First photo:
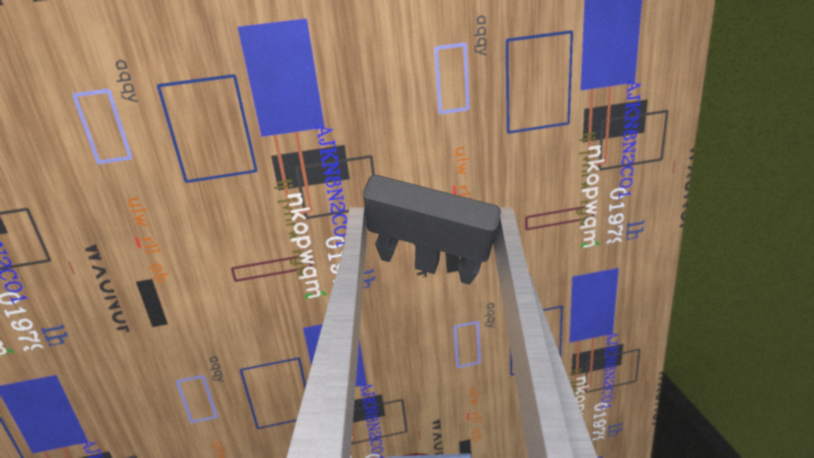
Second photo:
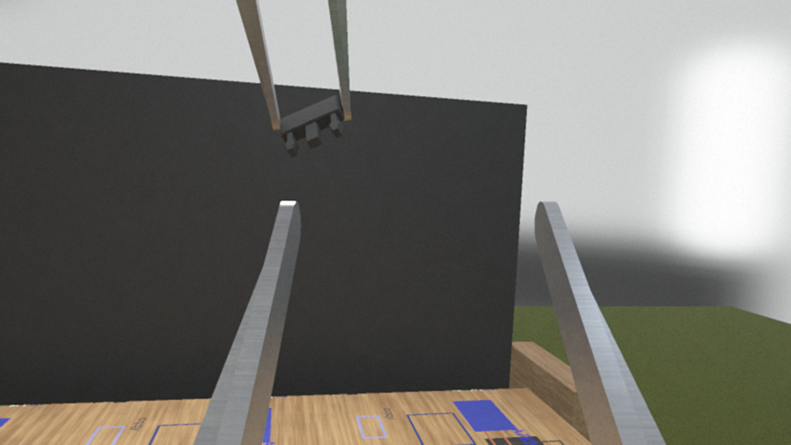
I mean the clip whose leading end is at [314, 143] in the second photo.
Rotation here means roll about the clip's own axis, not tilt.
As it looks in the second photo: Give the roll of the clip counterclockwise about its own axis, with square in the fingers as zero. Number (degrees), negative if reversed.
17.5

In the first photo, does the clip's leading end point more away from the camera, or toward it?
away

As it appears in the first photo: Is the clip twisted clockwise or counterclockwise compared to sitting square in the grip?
clockwise

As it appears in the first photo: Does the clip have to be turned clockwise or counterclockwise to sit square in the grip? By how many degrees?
counterclockwise, 17.5°

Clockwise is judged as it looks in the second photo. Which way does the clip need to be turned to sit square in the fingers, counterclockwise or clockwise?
clockwise
